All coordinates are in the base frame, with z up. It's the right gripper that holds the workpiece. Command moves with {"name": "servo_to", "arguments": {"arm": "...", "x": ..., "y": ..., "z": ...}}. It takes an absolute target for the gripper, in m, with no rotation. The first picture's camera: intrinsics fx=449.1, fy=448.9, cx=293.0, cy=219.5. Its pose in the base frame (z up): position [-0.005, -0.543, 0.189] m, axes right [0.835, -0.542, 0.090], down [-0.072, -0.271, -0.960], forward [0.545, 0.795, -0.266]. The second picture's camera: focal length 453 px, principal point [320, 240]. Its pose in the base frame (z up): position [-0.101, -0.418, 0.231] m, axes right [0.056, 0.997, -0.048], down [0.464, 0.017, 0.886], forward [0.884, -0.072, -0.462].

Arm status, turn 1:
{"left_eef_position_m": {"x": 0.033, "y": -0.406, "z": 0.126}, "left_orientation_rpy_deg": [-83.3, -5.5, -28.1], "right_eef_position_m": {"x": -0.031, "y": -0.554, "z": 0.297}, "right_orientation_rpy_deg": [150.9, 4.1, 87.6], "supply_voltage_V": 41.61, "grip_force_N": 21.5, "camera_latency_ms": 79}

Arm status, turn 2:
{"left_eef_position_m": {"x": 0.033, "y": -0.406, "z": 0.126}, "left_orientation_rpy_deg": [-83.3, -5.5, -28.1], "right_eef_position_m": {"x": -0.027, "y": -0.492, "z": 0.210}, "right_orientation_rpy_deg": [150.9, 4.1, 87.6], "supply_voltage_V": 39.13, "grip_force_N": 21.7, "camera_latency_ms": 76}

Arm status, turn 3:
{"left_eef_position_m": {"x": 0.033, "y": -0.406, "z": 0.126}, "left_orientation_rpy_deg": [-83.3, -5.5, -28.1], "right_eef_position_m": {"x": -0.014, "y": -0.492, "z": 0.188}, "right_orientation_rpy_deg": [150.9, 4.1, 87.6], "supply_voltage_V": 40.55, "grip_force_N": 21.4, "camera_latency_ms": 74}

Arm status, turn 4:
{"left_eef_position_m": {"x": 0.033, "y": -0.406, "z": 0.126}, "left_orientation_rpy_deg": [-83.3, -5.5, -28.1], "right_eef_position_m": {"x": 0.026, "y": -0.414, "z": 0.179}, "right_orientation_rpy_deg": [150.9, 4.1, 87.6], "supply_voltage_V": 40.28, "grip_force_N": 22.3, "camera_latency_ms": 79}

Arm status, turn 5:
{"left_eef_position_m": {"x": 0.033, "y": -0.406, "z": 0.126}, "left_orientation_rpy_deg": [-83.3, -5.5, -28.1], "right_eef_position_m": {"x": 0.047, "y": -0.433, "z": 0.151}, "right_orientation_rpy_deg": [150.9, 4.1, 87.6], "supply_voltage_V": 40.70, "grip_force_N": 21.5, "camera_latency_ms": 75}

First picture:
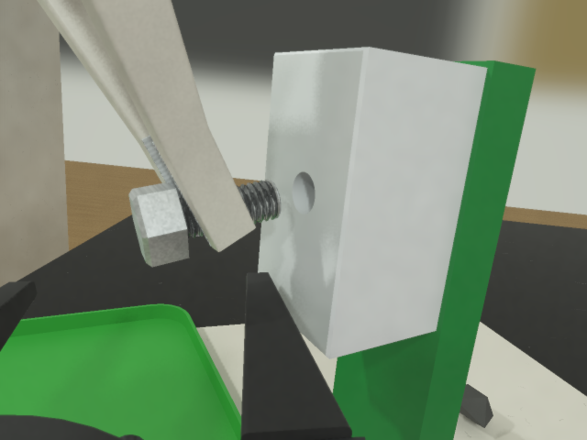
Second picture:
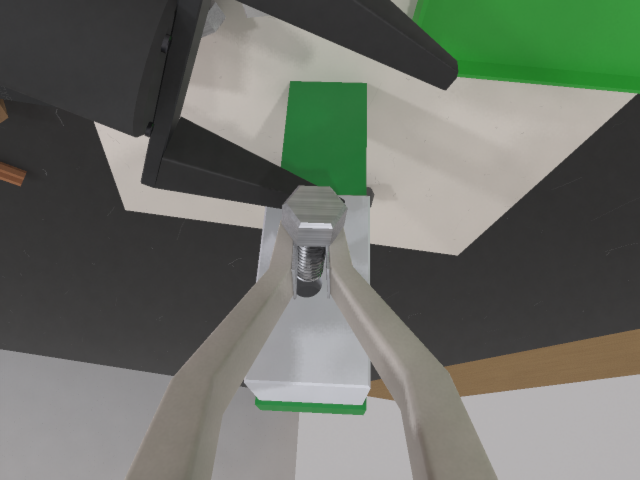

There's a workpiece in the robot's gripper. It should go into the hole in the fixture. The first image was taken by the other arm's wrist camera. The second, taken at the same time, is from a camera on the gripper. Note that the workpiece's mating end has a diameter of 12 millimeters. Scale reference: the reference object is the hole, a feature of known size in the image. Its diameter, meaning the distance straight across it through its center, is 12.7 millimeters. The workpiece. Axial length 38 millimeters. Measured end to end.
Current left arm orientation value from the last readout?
[-83.3, -5.5, -28.1]
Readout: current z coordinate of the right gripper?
0.151
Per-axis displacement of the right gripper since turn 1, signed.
{"x": 0.078, "y": 0.121, "z": -0.146}
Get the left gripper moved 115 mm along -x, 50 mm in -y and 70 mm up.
{"name": "servo_to", "arguments": {"arm": "left", "x": -0.082, "y": -0.456, "z": 0.196}}
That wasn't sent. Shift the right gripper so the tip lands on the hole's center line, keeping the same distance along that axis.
{"name": "servo_to", "arguments": {"arm": "right", "x": 0.047, "y": -0.434, "z": 0.153}}
